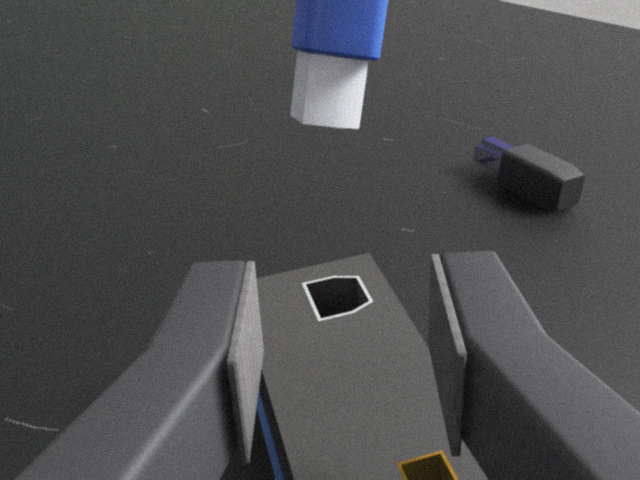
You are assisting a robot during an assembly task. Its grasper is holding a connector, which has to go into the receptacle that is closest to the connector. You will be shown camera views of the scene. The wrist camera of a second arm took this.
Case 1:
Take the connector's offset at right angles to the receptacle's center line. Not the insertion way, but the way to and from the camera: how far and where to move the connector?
2 mm closer to the camera
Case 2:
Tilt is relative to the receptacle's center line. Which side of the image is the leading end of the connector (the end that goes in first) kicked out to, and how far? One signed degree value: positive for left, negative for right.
12.9°
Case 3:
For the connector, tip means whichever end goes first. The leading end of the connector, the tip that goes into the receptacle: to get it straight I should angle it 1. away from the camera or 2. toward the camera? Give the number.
1
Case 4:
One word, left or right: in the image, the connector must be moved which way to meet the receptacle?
left
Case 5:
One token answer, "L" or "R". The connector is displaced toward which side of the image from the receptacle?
R
